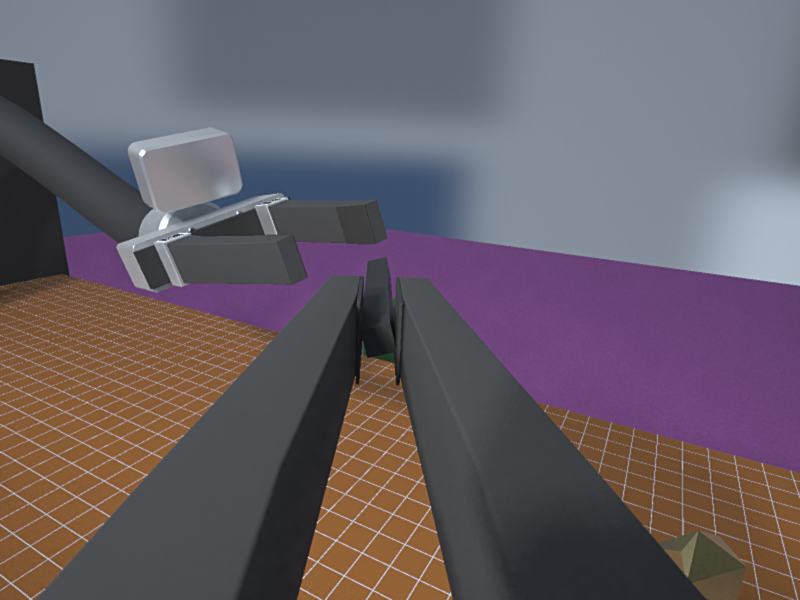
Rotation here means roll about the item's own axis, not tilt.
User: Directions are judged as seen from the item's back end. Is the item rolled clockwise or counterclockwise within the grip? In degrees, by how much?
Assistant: Counterclockwise, 15°
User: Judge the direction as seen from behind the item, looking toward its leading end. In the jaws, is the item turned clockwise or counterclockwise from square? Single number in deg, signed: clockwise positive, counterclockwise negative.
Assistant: -15
